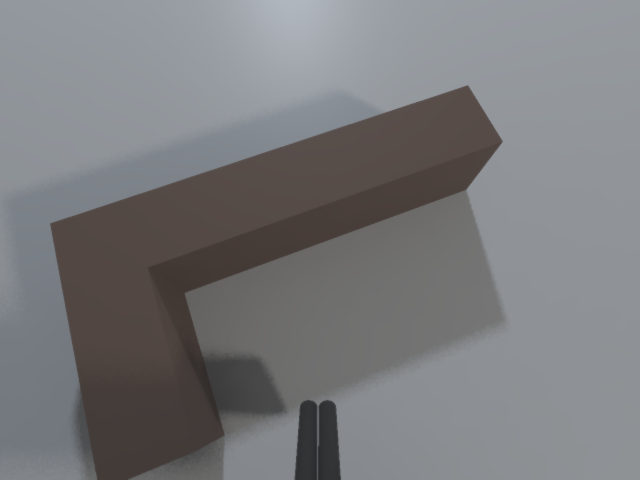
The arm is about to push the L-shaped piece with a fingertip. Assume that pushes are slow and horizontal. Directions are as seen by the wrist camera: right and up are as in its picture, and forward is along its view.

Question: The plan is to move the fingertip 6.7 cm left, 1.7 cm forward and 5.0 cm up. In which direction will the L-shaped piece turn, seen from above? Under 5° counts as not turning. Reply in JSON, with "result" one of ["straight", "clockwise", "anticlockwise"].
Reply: {"result": "clockwise"}

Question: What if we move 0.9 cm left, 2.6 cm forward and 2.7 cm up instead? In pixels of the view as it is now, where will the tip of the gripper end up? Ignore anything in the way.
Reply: [292, 313]
